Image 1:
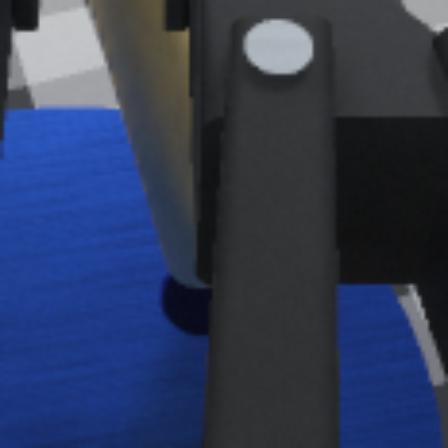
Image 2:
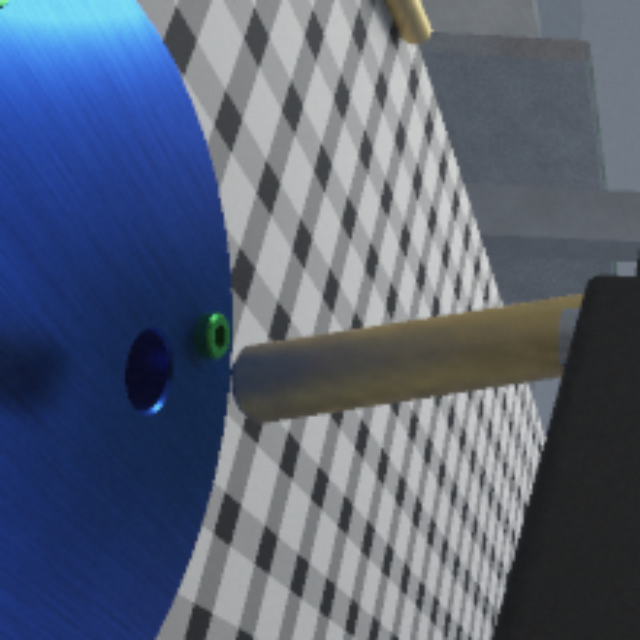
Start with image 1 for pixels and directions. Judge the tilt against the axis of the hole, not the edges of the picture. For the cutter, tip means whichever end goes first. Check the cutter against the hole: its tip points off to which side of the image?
Right

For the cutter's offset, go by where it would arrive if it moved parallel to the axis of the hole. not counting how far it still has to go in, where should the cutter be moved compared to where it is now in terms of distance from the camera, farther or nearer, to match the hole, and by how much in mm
farther, 1.7 mm

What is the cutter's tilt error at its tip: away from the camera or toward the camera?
The tip is off by 5° toward the camera.

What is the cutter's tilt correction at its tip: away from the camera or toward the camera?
The tip needs 5° away from the camera.

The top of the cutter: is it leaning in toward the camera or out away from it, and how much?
Out away from the camera, 5 degrees
